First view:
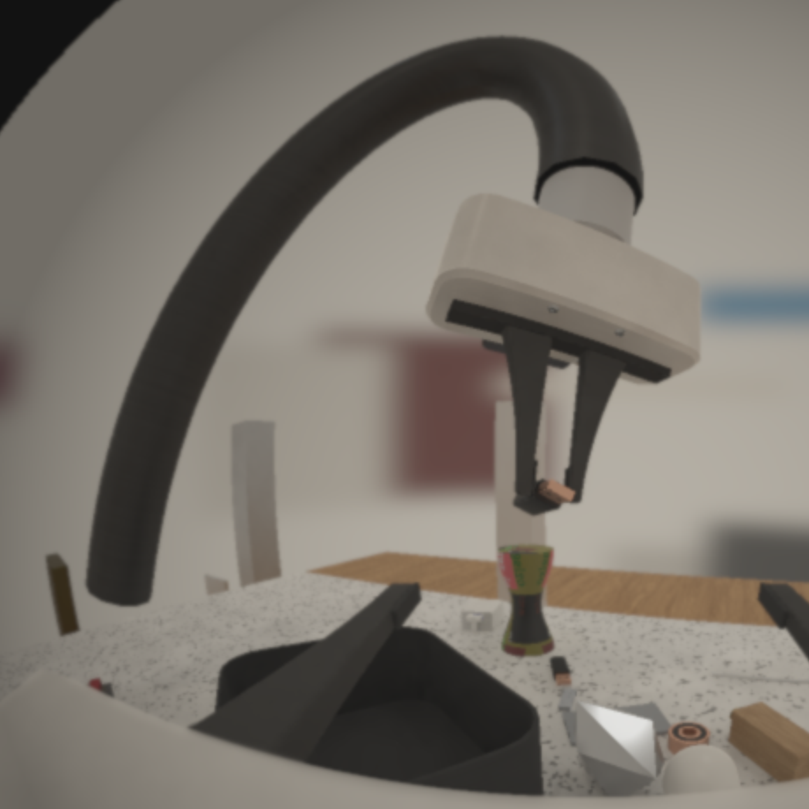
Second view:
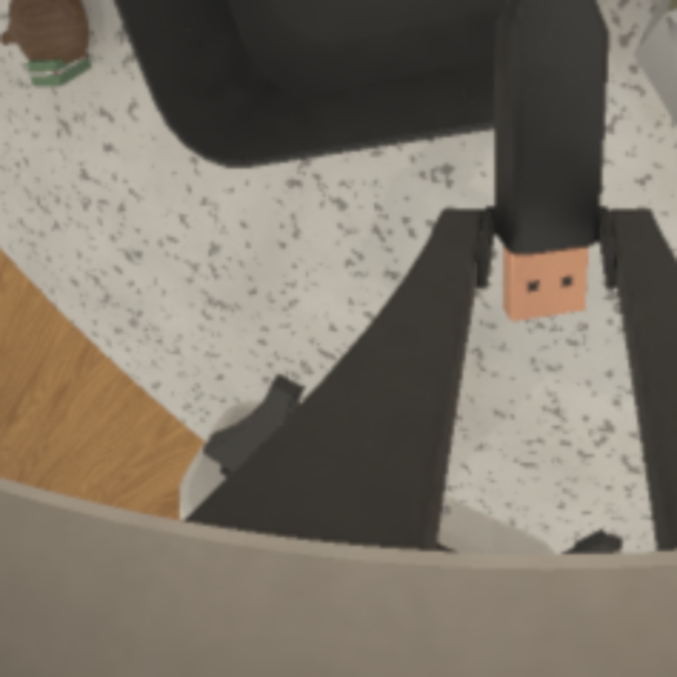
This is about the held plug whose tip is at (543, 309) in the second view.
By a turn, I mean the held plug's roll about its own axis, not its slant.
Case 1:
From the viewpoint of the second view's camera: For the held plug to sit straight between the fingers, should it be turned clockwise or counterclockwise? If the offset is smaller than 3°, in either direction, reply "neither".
clockwise

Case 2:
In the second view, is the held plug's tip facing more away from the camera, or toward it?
away

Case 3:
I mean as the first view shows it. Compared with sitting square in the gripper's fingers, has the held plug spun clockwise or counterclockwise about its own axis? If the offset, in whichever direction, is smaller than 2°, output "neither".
clockwise

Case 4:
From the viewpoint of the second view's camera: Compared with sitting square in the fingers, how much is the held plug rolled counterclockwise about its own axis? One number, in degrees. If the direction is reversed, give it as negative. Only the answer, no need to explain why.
19

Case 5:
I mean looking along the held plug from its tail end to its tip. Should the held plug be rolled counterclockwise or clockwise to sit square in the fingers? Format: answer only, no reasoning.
clockwise
